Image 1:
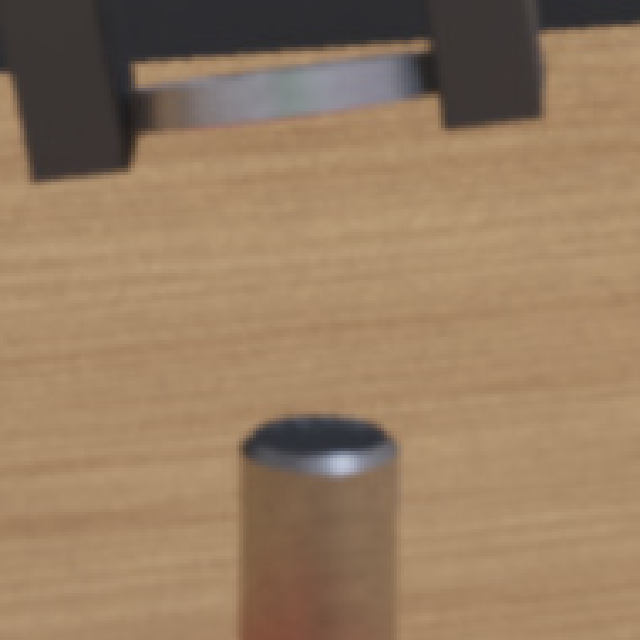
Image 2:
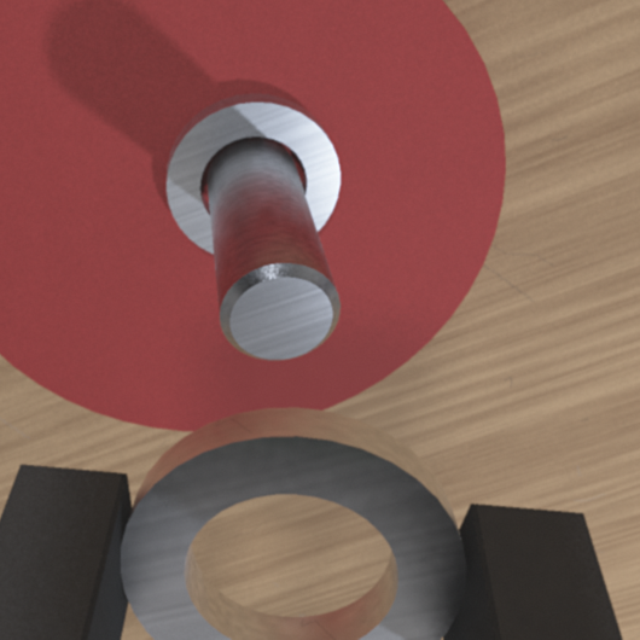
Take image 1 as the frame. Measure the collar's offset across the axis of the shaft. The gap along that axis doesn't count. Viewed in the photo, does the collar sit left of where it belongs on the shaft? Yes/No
Yes
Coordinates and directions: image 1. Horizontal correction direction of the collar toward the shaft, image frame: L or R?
R
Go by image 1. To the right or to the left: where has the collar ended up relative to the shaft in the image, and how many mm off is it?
To the left, 4.4 mm
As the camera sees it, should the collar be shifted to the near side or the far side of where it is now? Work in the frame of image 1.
the far side
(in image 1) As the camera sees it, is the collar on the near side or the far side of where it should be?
the near side
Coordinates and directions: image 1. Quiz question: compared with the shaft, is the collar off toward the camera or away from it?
Toward it
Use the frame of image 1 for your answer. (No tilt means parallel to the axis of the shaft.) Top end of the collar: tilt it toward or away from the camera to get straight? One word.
toward
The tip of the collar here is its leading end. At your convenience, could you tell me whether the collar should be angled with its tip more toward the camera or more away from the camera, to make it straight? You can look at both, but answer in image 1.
Away
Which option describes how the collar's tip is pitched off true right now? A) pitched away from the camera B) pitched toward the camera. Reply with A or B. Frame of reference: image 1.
B
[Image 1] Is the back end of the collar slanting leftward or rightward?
It slants leftward.
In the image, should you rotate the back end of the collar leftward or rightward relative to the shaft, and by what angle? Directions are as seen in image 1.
Rightward, 8°
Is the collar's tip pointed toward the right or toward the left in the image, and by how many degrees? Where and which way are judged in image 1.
Toward the right, 8°
